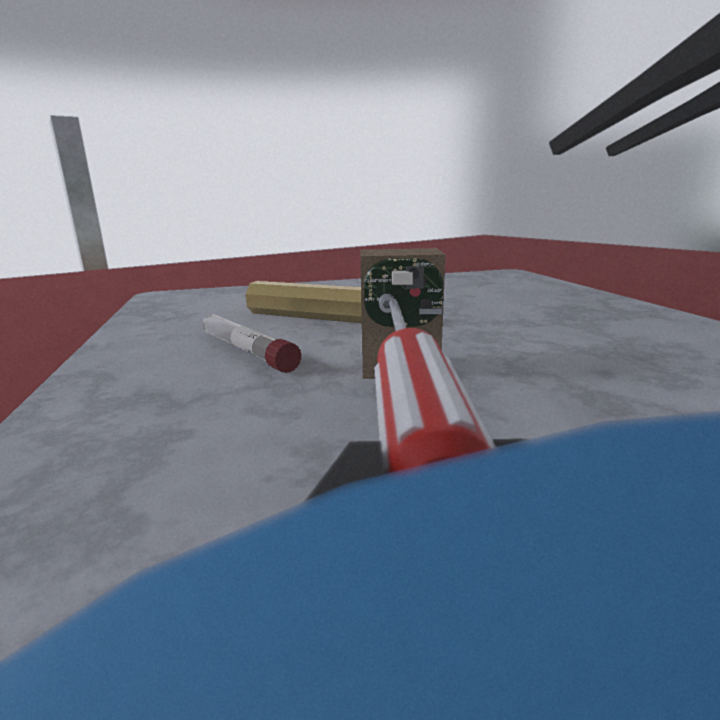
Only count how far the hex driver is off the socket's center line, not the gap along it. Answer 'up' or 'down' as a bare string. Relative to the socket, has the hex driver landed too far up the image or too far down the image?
up

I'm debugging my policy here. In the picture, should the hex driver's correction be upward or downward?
Downward

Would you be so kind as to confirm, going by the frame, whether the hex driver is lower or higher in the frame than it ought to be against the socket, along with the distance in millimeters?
Higher, 1.7 mm

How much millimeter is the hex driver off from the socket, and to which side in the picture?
2.2 mm to the right

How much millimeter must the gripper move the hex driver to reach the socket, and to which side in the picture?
2.2 mm to the left

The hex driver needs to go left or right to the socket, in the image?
Left
